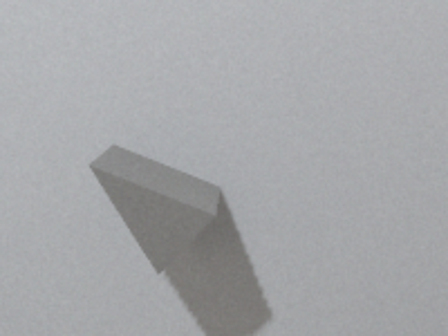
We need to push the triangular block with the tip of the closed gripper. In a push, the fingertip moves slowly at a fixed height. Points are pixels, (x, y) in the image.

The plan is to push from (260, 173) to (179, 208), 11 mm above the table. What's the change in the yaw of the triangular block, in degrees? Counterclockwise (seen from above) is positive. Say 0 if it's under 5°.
-48
